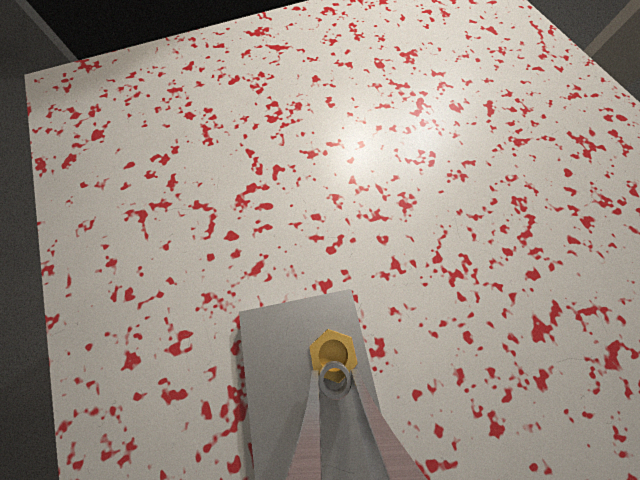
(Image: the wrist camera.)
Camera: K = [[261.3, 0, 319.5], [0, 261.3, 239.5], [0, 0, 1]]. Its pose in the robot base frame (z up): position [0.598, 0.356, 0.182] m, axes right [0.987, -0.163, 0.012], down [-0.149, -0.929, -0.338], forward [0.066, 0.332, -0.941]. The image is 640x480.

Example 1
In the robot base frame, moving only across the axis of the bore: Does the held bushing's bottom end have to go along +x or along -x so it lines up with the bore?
+x
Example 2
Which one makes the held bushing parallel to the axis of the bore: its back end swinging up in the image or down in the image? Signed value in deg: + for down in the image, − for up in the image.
1
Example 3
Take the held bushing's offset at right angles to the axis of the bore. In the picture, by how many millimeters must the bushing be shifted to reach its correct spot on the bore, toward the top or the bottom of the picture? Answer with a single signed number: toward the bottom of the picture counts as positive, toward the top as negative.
-11.0 mm
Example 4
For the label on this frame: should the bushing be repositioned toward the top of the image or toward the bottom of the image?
Top
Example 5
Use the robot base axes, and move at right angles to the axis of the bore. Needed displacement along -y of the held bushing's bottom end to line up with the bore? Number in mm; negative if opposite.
-10.9
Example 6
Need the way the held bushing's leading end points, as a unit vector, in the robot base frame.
[0.04, -0.03, -1.00]
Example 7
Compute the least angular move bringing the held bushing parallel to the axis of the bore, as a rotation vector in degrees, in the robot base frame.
[2, 2, 0]
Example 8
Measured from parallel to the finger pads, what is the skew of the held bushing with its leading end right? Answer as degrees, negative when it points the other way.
2
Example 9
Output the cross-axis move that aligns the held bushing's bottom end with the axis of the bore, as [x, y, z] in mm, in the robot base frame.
[1.6, 10.9, 0.0]
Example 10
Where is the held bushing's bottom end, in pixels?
(334, 377)
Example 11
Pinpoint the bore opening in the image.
(333, 355)
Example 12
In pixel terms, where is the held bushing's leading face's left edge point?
(319, 377)
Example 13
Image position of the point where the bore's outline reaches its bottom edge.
(333, 371)
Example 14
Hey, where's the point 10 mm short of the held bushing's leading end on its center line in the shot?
(334, 379)
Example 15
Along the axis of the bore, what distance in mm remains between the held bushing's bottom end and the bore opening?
Hard to tell from nearly end-on: roughly 0 to 11 mm. A side view would help.
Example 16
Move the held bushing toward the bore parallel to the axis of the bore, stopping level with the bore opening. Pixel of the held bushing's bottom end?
(334, 376)
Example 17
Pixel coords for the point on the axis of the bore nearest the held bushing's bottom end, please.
(333, 355)
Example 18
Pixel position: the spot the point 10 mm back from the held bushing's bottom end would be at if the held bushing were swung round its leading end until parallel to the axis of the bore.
(335, 380)
